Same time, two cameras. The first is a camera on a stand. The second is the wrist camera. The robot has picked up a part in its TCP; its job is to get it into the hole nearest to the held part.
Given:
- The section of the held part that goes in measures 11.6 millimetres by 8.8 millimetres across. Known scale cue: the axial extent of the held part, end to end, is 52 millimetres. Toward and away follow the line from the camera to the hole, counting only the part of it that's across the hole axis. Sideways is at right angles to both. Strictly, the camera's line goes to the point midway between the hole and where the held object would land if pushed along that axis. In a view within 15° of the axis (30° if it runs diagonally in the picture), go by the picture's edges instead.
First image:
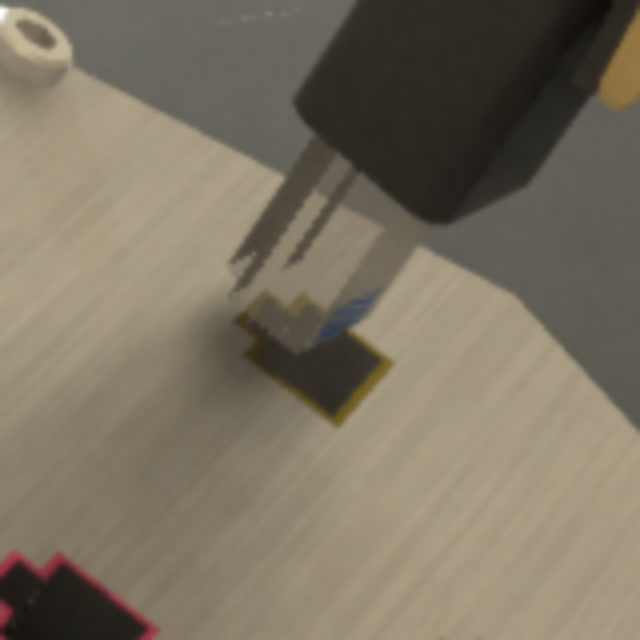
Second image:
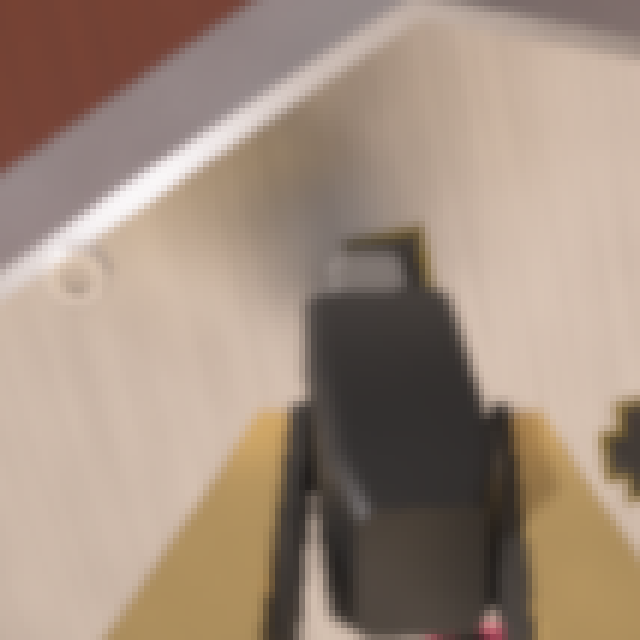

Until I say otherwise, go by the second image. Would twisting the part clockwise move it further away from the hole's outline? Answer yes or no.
Yes
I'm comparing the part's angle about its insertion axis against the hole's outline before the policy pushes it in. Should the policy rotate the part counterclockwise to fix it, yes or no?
Yes.
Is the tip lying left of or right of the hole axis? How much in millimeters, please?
3.4 mm left
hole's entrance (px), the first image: (319, 359)
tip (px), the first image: (296, 309)
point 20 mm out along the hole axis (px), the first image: (475, 148)
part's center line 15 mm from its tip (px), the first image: (407, 147)
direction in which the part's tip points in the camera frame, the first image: [-0.43, 0.65, 0.63]
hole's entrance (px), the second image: (394, 291)
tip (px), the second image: (364, 305)
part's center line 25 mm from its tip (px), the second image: (388, 416)
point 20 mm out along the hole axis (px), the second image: (422, 374)
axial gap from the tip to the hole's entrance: 2.0 mm
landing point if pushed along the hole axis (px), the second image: (362, 297)
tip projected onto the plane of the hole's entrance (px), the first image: (282, 330)
